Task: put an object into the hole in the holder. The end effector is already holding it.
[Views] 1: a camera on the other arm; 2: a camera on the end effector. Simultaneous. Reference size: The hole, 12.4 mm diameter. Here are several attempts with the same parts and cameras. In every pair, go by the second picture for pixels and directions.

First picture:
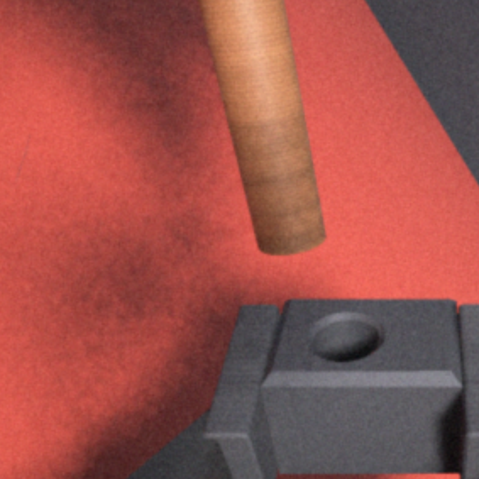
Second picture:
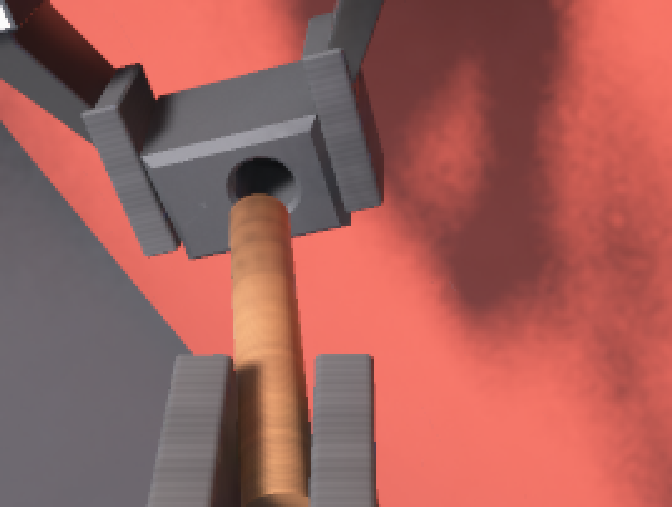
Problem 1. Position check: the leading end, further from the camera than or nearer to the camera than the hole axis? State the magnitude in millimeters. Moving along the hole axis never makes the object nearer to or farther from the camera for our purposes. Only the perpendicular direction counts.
nearer, 12 mm
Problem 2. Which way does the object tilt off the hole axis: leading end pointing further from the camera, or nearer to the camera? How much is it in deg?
nearer, 4 degrees
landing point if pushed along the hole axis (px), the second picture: x=269, y=134

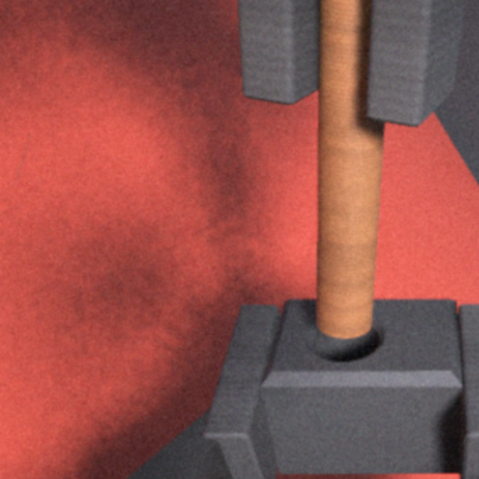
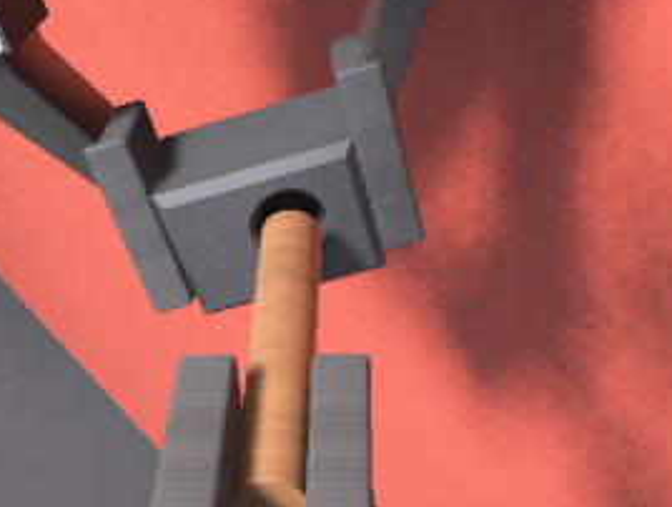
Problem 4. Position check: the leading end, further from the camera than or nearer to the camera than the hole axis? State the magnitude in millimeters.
0 mm
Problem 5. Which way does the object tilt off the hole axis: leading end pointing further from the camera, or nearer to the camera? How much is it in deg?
nearer, 6 degrees
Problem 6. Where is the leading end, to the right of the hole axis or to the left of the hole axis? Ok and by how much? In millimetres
0 mm
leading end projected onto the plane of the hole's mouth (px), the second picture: x=291, y=224

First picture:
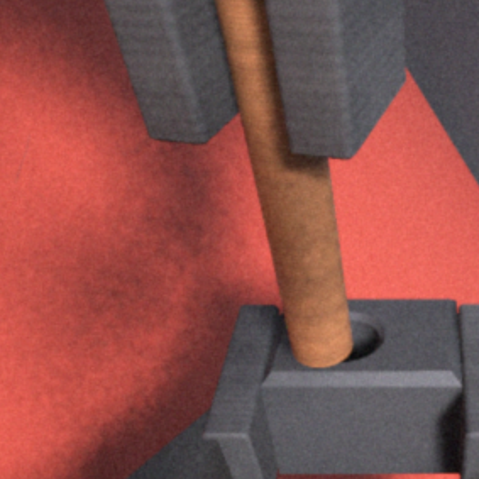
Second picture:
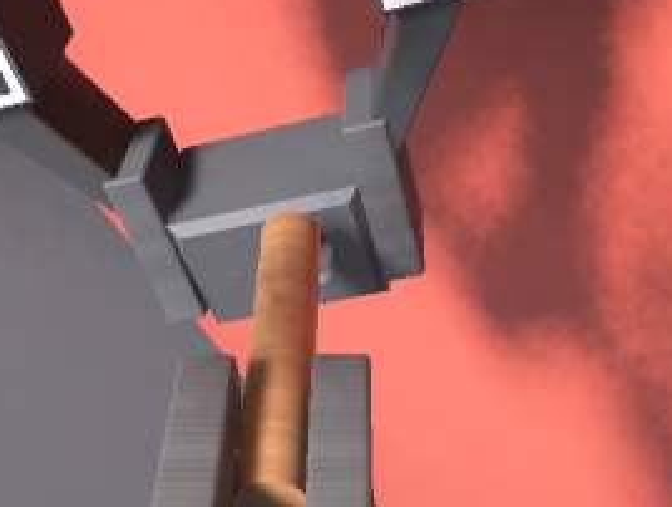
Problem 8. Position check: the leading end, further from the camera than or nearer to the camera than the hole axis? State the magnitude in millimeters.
nearer, 11 mm
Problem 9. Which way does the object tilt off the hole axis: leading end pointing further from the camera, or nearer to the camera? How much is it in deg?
further, 4 degrees
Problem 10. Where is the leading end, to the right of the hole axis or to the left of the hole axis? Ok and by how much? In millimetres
left, 1 mm
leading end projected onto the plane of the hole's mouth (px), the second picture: x=293, y=210
